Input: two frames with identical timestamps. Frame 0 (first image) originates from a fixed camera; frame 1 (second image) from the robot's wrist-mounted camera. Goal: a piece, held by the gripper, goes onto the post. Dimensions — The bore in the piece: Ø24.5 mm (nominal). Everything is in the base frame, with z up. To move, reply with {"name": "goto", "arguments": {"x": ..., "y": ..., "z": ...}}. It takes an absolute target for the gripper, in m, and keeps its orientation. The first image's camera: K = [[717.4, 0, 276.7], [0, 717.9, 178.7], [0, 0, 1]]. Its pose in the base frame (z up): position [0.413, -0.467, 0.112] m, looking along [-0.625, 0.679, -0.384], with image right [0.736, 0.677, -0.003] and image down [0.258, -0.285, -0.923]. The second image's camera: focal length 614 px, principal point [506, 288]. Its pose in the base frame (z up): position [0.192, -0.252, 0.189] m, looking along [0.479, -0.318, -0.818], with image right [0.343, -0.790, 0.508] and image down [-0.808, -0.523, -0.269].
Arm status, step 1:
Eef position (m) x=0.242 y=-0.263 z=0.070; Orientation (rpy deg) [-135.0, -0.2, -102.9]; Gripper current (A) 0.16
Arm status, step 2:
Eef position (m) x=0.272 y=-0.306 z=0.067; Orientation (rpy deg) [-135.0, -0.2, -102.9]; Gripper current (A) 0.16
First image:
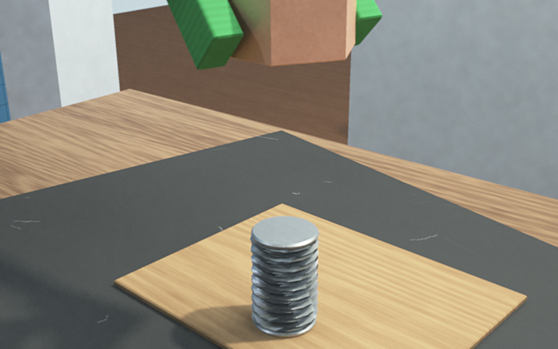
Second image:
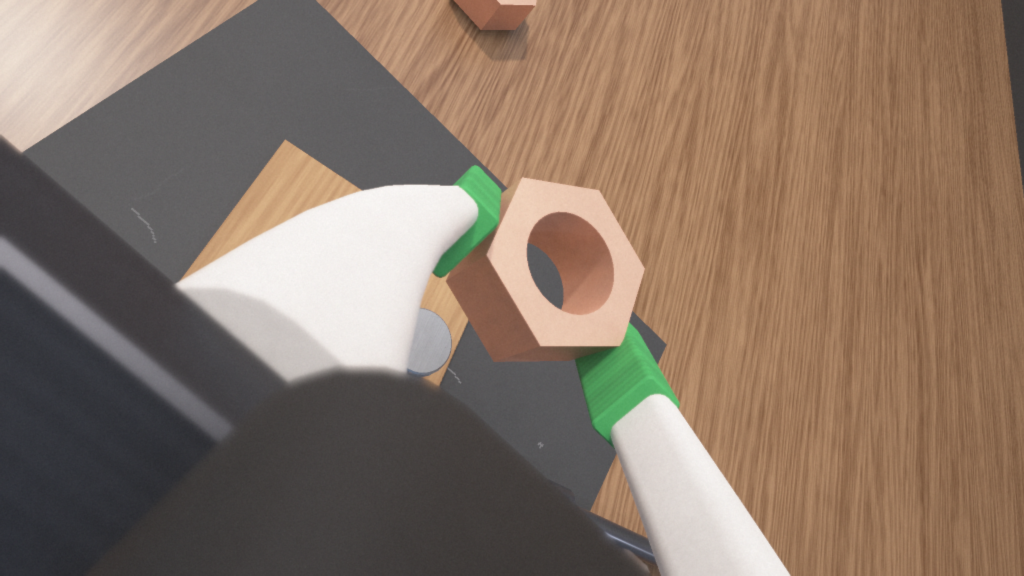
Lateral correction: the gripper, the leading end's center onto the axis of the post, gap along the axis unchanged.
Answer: {"name": "goto", "arguments": {"x": 0.270, "y": -0.305, "z": 0.067}}
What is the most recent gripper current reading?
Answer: 0.16 A
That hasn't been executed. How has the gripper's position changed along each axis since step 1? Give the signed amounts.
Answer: x=0.030 y=-0.043 z=-0.003
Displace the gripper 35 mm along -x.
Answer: {"name": "goto", "arguments": {"x": 0.237, "y": -0.306, "z": 0.067}}
